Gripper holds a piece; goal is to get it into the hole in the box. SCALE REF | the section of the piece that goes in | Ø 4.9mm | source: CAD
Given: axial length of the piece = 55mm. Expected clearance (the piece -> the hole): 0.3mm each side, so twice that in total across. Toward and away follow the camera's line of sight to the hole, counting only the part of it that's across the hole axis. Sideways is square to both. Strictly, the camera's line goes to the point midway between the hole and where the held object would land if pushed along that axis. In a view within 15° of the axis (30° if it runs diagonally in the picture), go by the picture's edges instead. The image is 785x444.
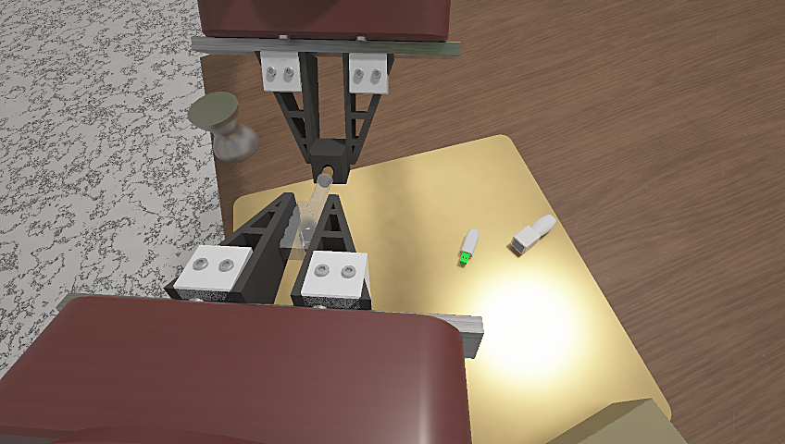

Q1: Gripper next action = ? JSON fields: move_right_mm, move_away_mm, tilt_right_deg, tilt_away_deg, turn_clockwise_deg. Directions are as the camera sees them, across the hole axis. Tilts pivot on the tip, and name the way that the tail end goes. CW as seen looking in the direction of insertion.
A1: {"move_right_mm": -0.2, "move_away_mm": 2.4, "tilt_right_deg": -1, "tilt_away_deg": -8, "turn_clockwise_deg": 0}
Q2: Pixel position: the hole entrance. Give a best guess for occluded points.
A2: [328, 169]
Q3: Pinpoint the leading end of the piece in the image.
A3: [329, 168]
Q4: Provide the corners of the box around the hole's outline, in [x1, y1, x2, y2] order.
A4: [322, 164, 333, 174]
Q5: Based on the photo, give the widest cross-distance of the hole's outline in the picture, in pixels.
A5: 12
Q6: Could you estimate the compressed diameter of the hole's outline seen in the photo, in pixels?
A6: 10
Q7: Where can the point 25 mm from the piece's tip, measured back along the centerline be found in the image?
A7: [317, 202]
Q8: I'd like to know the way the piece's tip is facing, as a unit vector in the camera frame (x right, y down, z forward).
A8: [0.07, -0.69, 0.72]
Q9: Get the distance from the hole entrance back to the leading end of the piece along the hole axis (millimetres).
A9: 3.0
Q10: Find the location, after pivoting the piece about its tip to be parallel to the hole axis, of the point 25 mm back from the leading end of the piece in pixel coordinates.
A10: [318, 196]
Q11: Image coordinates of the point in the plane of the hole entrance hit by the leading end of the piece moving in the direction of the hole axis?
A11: [330, 165]
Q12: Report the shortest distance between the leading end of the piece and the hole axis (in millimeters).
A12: 2.4
